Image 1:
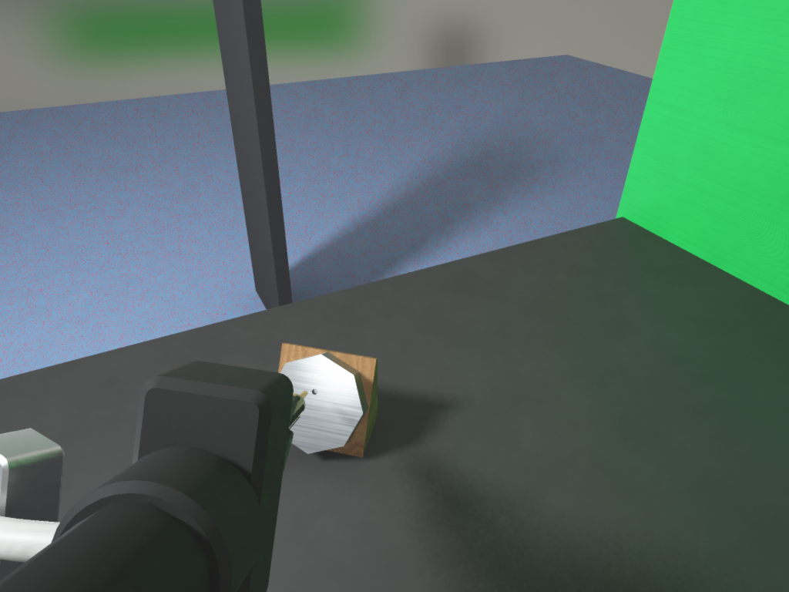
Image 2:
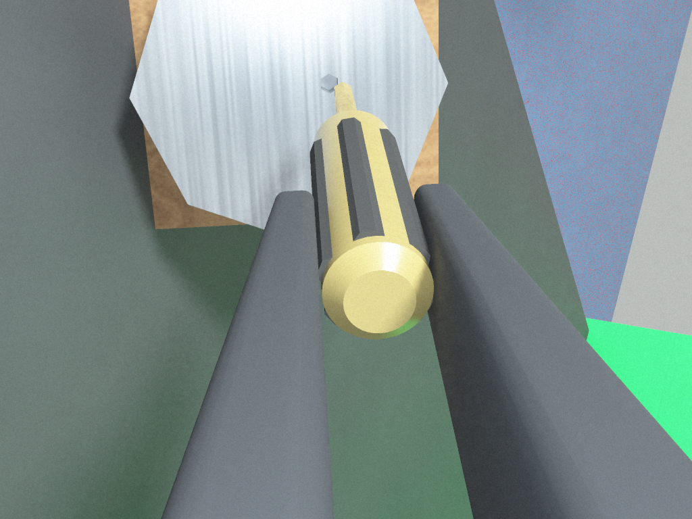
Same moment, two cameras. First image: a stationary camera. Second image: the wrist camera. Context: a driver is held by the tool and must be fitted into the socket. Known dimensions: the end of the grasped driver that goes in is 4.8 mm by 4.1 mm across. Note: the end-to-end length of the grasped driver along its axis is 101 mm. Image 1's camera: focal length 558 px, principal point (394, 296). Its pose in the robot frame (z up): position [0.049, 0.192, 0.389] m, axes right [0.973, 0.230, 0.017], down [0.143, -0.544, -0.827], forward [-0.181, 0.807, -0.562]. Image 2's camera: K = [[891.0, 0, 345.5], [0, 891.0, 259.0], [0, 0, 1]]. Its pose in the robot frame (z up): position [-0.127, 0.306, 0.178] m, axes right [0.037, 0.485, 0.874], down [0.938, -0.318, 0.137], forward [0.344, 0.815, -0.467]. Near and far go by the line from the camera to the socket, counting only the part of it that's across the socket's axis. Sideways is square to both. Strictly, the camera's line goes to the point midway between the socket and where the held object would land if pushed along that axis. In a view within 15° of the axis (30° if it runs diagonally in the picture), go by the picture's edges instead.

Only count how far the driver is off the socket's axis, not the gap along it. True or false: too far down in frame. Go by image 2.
False
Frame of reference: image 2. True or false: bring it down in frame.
True
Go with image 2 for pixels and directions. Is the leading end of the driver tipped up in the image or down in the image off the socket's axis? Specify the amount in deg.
Up, 8°
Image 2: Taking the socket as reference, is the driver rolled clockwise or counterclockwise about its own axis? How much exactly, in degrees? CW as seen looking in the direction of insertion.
0°
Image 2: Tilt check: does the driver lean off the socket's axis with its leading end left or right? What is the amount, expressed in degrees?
0°
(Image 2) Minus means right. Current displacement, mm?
-2 mm
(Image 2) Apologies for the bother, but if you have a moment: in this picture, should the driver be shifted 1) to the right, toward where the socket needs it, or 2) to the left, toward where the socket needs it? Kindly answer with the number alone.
2
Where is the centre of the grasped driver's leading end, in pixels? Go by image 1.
(305, 393)
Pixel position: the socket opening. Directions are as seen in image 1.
(314, 391)
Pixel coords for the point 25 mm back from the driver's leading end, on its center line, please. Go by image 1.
(298, 400)
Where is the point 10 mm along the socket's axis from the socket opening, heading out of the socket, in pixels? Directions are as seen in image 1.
(310, 394)
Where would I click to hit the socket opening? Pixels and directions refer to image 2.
(329, 83)
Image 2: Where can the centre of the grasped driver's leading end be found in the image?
(342, 90)
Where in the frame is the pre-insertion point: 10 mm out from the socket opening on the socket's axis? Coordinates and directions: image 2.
(331, 89)
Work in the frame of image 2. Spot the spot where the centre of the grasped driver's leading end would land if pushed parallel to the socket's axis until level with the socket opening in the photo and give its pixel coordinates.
(338, 78)
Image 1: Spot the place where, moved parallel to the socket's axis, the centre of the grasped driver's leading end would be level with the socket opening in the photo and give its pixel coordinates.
(313, 388)
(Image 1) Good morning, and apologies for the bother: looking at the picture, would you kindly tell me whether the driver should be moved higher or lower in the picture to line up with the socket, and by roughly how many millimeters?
Lower, by 3 mm
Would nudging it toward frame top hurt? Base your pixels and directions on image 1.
Yes
